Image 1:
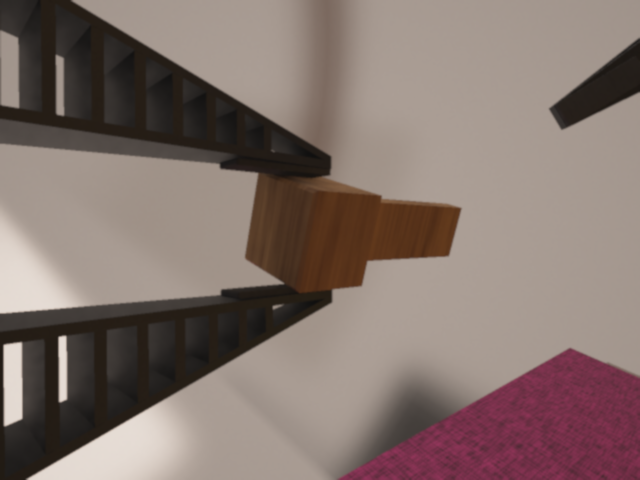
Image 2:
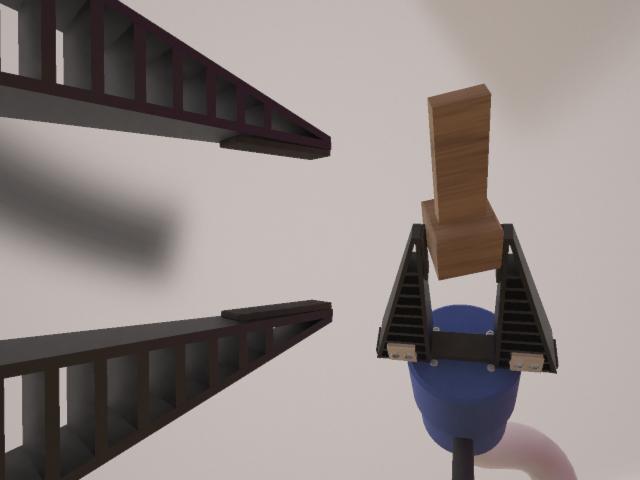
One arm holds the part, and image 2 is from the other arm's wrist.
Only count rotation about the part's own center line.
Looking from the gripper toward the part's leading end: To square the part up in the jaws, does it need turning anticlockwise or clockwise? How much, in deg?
17.3 deg anticlockwise
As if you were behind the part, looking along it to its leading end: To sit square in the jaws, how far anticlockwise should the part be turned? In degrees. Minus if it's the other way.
+17.3
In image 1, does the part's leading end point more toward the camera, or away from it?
away
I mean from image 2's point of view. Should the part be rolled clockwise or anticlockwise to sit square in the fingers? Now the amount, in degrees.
17.3 deg clockwise
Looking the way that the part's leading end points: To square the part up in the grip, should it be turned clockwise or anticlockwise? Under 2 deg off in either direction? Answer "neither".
anticlockwise
